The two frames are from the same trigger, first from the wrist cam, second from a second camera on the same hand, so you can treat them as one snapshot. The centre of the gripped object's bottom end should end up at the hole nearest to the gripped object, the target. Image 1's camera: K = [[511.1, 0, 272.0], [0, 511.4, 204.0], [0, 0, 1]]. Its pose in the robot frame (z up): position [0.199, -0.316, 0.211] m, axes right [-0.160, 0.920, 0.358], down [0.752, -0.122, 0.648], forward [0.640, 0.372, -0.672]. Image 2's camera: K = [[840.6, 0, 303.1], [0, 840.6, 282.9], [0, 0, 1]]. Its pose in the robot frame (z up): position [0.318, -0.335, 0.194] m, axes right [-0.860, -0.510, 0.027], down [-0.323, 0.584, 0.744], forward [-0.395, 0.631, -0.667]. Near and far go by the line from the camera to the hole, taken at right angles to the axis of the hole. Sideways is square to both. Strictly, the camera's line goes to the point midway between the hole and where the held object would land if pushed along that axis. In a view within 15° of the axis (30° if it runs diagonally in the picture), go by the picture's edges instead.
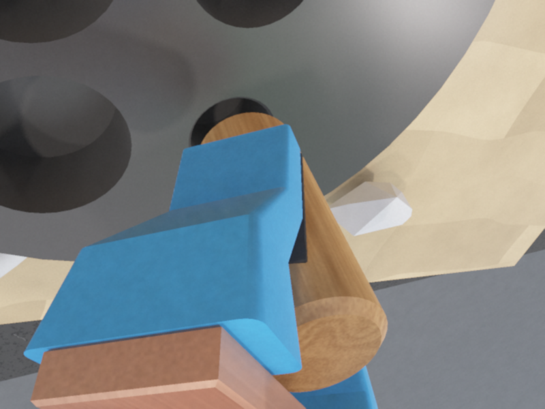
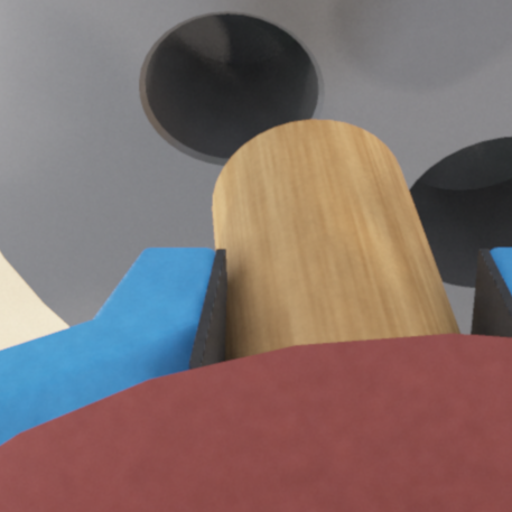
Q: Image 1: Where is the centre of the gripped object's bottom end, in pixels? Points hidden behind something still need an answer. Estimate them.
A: [245, 152]
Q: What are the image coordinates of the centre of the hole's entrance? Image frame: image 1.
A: [233, 136]
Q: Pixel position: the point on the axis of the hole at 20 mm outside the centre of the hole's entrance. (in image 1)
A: [254, 176]
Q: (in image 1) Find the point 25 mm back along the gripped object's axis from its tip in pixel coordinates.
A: [268, 212]
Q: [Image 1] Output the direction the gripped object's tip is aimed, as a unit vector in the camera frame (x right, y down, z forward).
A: [-0.25, -0.62, 0.74]
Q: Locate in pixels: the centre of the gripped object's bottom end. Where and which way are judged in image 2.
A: [307, 193]
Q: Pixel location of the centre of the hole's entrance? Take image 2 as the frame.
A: [232, 95]
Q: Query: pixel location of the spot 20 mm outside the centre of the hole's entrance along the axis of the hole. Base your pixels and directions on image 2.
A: [227, 183]
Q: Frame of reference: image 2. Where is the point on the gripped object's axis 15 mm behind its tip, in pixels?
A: [323, 267]
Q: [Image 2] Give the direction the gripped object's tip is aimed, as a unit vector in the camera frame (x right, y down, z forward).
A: [-0.13, -0.68, 0.72]
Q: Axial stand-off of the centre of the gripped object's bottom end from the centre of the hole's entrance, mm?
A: 21.1 mm
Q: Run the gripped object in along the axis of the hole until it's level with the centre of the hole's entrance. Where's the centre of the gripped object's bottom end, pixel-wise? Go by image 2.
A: [303, 100]
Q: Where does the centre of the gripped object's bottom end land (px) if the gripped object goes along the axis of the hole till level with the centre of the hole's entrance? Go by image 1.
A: [222, 110]
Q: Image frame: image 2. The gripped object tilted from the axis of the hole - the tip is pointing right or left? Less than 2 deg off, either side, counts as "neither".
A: Left
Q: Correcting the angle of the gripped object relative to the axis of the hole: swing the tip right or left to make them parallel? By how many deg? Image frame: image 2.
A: 6 deg right
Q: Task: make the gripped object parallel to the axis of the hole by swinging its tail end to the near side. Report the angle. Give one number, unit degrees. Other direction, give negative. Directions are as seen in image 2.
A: -5
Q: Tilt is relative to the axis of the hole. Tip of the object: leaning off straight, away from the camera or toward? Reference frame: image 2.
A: Away
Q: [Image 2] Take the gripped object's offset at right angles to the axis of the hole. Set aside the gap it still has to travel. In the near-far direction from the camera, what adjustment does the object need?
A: Move it nearer the camera.
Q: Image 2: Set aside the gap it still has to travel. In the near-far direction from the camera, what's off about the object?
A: It's too far from the camera.
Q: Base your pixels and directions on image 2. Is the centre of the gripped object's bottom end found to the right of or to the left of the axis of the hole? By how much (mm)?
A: 10.7 mm right
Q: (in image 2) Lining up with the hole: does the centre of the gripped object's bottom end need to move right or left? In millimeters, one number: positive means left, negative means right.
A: 10.7
